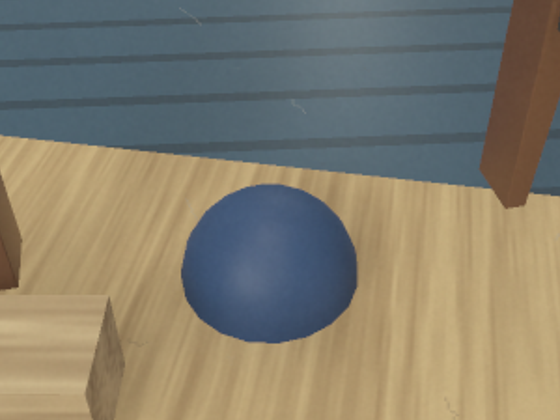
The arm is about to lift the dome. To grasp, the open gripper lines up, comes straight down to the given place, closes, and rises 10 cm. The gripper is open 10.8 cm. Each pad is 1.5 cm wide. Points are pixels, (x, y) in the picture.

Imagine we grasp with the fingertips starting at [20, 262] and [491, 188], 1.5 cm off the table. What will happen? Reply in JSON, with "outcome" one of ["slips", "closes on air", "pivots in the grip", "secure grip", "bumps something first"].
{"outcome": "slips"}
